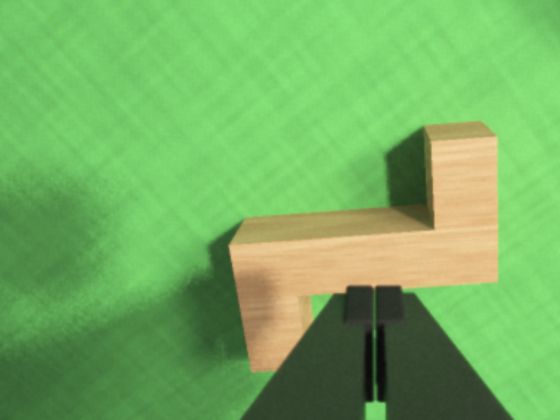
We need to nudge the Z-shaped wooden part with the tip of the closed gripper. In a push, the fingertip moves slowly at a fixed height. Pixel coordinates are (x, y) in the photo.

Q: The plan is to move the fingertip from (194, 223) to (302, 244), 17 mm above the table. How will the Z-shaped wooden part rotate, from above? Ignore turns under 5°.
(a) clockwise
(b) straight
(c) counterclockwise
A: b
